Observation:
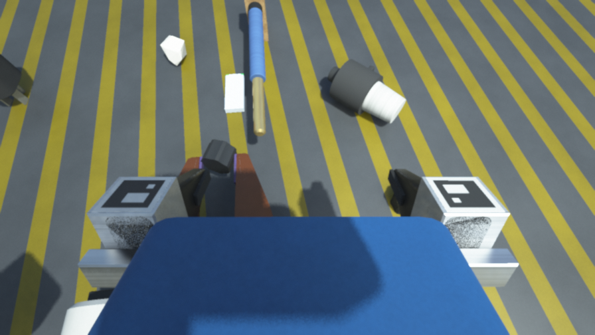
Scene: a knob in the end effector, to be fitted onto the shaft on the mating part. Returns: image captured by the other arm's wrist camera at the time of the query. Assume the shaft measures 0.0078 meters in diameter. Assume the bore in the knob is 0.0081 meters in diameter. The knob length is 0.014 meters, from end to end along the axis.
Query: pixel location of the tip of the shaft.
(259, 134)
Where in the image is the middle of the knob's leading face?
(223, 147)
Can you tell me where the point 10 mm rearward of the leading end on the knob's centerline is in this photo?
(217, 160)
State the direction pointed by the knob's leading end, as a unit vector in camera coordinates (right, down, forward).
[0.25, -0.86, 0.45]
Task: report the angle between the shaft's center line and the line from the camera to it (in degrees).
56.5 degrees
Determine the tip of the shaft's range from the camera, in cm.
19.3 cm
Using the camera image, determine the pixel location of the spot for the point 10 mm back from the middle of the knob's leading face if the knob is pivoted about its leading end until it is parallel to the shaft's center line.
(223, 161)
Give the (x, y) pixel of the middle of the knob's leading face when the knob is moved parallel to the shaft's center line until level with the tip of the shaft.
(224, 139)
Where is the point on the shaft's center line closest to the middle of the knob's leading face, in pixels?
(260, 142)
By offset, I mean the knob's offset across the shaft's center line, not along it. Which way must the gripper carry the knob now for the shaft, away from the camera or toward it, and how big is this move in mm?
Toward the camera, 6.7 mm.
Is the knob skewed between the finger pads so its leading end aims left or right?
Right
